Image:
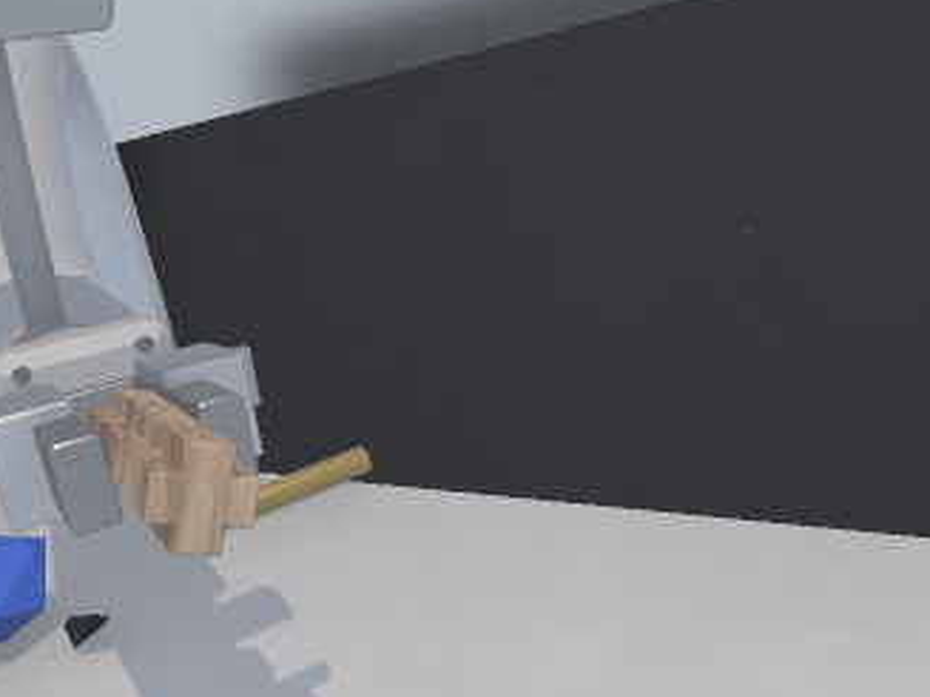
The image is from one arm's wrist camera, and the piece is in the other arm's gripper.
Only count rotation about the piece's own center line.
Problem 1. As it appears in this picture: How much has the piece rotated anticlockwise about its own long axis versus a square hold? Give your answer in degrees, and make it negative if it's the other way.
-20.8
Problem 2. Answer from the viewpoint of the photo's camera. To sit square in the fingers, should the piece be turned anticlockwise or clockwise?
Anticlockwise
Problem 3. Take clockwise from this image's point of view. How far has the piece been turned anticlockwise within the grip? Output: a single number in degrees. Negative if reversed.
-20.8
